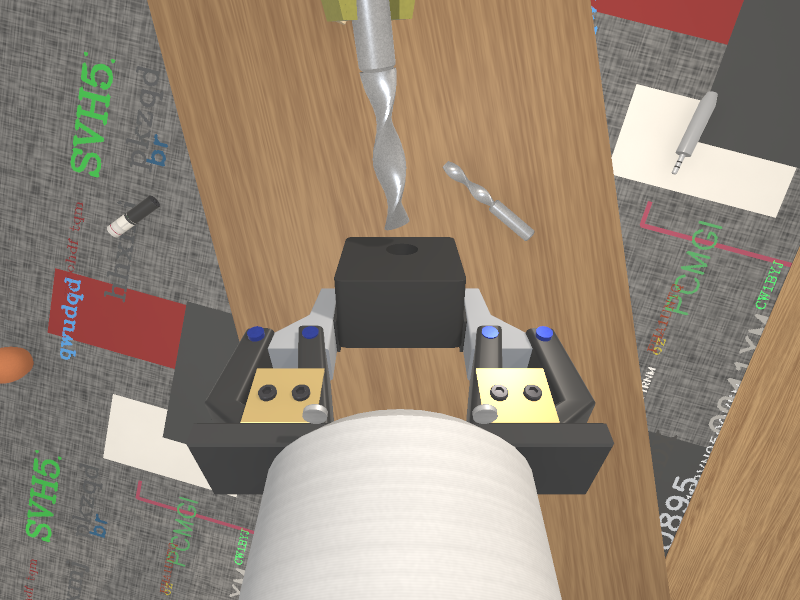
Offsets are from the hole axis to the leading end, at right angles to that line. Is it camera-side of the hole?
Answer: No.
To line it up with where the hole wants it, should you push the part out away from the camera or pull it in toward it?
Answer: Pull in
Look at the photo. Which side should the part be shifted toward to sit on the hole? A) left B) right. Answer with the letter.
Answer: B
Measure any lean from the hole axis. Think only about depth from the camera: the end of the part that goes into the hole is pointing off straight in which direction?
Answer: Away from the camera
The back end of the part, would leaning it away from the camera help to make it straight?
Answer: Yes
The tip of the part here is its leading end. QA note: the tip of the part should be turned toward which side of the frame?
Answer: Left
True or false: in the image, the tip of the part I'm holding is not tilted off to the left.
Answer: True
